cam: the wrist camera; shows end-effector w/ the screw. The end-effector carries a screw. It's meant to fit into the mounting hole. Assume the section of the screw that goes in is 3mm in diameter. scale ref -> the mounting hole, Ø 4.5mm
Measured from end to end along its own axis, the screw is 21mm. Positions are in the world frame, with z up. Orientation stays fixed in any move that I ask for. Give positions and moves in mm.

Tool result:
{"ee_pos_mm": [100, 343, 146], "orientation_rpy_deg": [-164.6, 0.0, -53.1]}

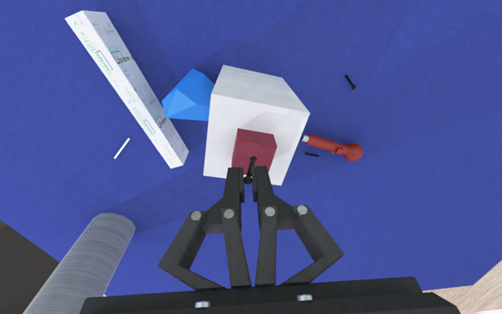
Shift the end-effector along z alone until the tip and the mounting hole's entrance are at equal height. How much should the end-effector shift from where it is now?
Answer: [0, 0, -7]
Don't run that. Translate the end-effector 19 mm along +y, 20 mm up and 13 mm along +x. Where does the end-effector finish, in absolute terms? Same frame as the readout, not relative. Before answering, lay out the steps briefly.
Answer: Now at [100, 343, 146]
Move by [13, 19, 20]
x: 100 + 13 = 113
y: 343 + 19 = 362
z: 146 + 20 = 166
=> [113, 362, 166]
